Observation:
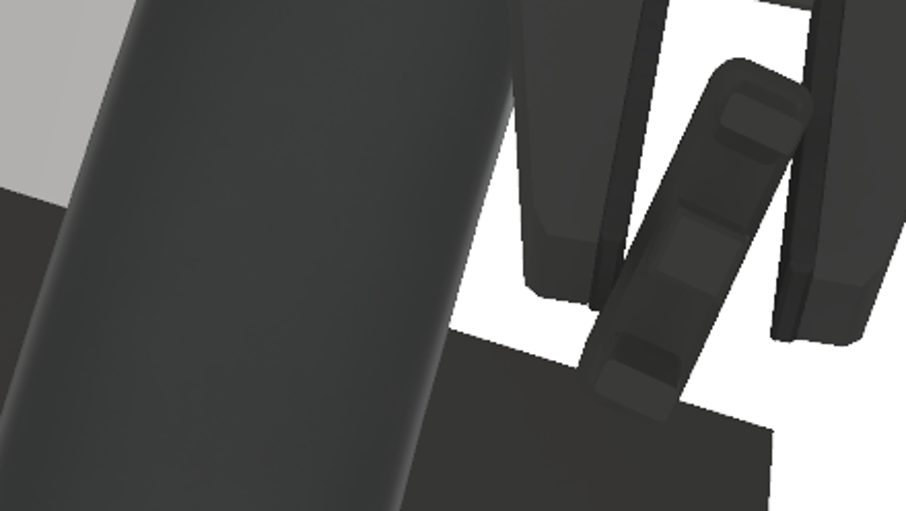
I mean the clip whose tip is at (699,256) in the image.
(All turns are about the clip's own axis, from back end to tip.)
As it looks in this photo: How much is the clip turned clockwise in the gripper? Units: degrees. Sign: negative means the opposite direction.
15
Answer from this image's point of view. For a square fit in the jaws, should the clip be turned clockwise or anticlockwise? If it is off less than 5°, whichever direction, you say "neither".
Anticlockwise
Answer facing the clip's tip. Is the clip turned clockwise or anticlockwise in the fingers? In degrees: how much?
15° clockwise
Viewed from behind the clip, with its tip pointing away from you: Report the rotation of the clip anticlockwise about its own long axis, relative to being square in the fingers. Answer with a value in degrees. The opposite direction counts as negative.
15
